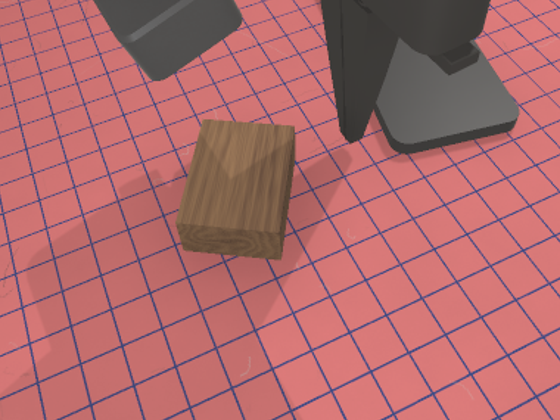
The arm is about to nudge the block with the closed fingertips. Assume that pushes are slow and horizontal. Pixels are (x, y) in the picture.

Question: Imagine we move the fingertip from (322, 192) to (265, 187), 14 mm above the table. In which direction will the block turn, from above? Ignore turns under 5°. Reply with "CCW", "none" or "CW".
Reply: none

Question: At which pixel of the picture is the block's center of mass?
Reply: (240, 186)

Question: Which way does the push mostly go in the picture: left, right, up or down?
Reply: left
